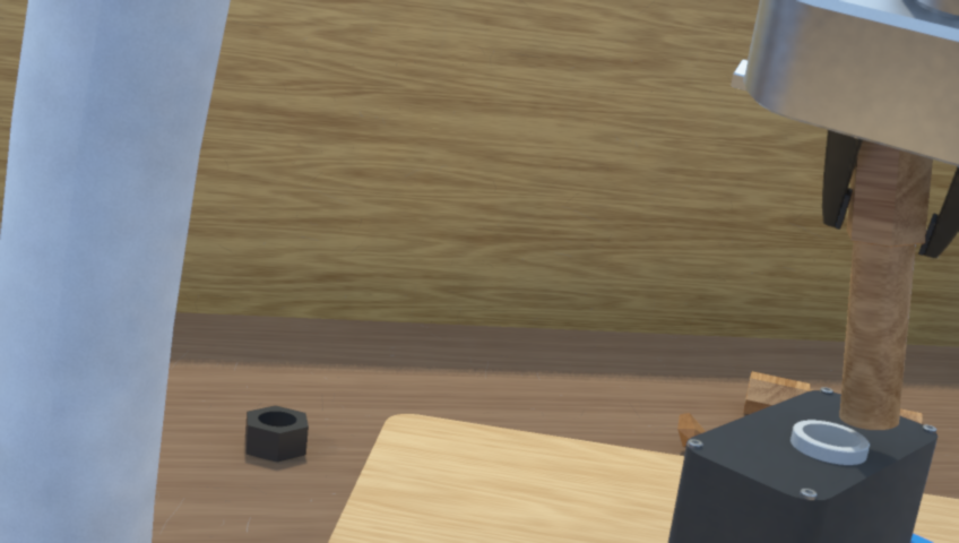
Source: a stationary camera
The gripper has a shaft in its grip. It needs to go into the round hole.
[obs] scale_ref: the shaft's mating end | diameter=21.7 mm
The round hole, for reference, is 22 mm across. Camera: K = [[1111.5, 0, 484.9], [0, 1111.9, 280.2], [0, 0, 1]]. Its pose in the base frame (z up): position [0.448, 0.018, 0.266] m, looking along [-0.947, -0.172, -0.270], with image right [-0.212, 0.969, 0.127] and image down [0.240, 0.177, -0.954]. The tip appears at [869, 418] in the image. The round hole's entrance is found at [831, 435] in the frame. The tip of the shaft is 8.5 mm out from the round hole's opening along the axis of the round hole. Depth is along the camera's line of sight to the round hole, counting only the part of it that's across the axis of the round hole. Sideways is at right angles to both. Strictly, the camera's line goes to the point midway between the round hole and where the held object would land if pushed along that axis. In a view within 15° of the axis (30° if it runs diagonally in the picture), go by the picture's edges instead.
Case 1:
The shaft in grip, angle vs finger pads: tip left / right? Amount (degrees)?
14 deg right
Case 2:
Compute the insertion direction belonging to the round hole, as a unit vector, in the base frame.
[0.00, 0.00, -1.00]
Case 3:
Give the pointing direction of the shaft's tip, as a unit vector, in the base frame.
[-0.03, 0.14, -0.99]
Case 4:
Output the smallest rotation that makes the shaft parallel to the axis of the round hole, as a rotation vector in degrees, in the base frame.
[-8, -2, 0]
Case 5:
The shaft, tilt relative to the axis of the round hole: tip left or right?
right
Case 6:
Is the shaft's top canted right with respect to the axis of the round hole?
no
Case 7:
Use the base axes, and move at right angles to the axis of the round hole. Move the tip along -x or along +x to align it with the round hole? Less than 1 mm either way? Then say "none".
+x
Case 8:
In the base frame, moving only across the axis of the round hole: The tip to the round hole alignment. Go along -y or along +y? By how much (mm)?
12.7 mm -y
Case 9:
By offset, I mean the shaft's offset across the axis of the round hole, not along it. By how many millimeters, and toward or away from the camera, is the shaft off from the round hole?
5.1 mm away from the camera.
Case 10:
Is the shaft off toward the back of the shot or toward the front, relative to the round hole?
Toward the back
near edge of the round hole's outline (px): [828, 444]
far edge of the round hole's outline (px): [833, 425]
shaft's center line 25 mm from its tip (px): [874, 357]
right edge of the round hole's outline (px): [860, 442]
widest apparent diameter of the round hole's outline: 60 px
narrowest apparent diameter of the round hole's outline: 20 px
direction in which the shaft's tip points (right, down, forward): [0.01, 0.96, 0.27]
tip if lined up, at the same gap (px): [835, 415]
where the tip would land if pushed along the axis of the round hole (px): [864, 438]
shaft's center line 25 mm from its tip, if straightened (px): [883, 358]
